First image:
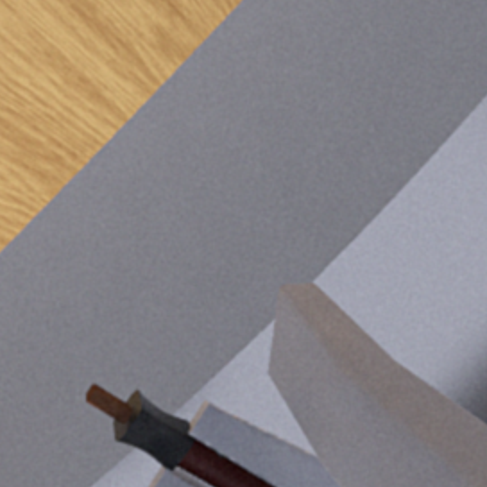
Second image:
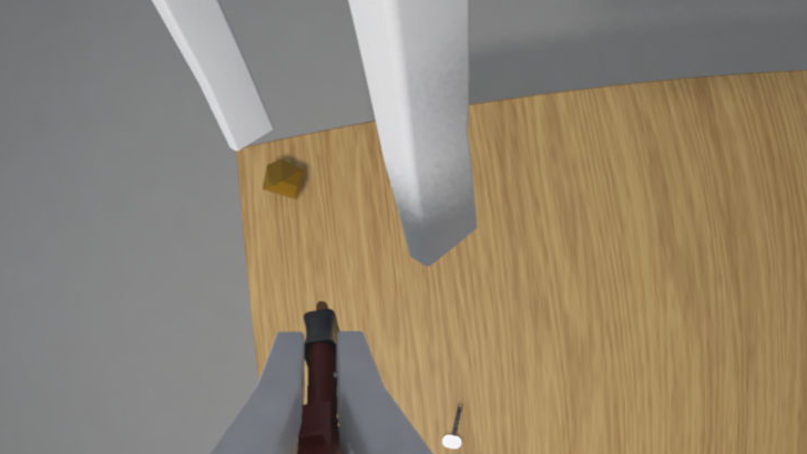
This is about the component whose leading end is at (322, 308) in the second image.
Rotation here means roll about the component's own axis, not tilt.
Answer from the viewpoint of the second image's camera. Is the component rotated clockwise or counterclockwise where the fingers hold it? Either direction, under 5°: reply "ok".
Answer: counterclockwise
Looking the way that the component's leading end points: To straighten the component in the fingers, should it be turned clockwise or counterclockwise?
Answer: clockwise
